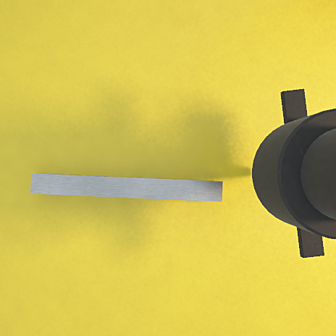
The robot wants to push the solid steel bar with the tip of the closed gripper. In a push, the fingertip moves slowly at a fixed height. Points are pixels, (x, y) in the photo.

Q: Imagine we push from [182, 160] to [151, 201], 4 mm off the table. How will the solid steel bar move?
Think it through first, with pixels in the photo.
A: In the photo, it goes mostly down.
The center of mass is at [127, 187].
The push's line passes right of the center of mass.
Pushing down, right of the center of mass, turns it clockwise.
Answer: It slides, and turns clockwise by about 20° (seen from above).
